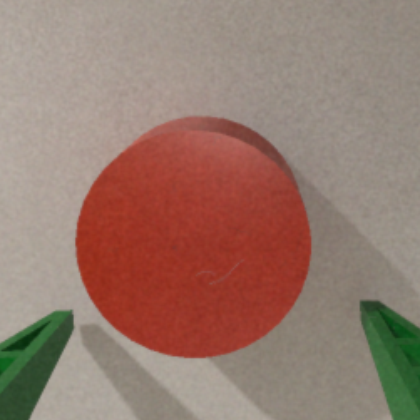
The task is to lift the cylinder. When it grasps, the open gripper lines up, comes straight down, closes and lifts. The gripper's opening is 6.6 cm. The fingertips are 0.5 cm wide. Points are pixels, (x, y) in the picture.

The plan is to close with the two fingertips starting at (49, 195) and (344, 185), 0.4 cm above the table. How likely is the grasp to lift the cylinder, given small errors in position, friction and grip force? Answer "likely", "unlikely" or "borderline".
likely
